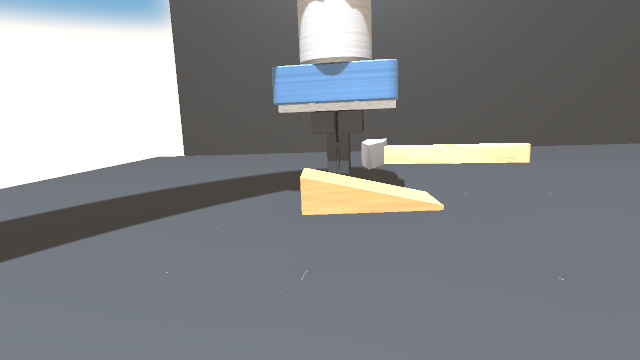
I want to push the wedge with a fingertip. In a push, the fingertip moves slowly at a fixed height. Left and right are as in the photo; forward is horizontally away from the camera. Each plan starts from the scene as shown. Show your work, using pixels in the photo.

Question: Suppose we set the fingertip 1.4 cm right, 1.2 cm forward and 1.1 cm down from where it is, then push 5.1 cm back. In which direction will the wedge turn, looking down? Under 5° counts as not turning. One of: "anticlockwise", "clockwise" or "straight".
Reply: Center of mass: (351, 193)
Path: (356, 183) to (362, 195)
Looking along the push, its line passes 0.9 cm left of the center of mass.
Pushing on the left turns it clockwise.
Answer: clockwise

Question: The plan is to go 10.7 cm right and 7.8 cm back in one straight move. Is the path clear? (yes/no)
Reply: Path of the gripper's tip: (339, 172) to (521, 184)
Height above the table: 1.6 cm to 1.6 cm
Nothing is in the way.
Answer: yes

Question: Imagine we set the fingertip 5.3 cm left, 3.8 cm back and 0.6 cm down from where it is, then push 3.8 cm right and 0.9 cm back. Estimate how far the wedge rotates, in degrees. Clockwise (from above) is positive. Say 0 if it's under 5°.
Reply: Center of mass: (351, 193)
Path: (268, 191) to (321, 191)
Looking along the push, its line passes 0.2 cm right of the center of mass.
That leaves almost no lever to turn it.
Answer: 0

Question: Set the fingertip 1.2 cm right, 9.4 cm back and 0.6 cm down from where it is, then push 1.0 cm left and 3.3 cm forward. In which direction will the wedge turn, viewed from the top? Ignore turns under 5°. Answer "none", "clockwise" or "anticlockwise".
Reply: Center of mass: (351, 193)
Path: (369, 206) to (347, 195)
Looking along the push, its line passes 0.7 cm left of the center of mass.
Pushing on the left turns it clockwise.
Answer: clockwise

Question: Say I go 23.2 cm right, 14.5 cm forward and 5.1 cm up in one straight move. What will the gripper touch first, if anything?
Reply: Path of the gripper's tip: (339, 172) to (533, 102)
Height above the table: 1.6 cm to 6.7 cm
Nothing is in the way.
Answer: Nothing
